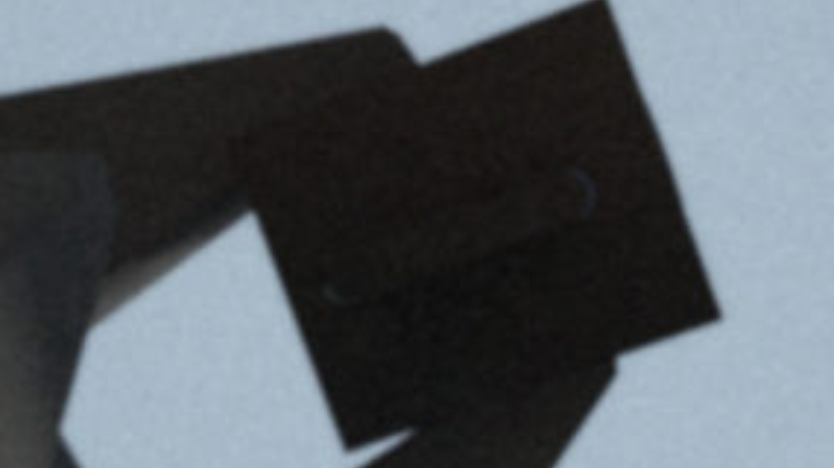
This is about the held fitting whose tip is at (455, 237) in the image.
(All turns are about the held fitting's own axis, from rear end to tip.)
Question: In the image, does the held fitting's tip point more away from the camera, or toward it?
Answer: Toward
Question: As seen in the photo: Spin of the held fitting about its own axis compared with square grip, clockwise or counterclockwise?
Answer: Clockwise
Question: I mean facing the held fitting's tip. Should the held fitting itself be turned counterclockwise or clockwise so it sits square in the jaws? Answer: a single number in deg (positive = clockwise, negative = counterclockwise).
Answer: -14
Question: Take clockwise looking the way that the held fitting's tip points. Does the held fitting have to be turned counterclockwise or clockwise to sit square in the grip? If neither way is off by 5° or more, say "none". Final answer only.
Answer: Clockwise
